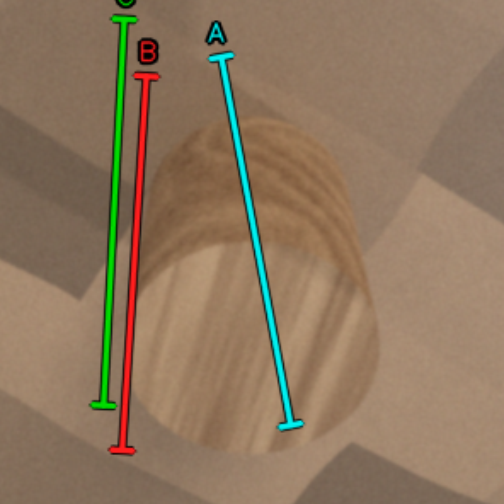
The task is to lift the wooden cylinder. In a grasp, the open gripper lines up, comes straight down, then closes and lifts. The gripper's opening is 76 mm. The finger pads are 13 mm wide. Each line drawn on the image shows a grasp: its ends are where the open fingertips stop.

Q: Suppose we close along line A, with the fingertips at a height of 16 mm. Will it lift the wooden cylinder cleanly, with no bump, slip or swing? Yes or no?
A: Yes
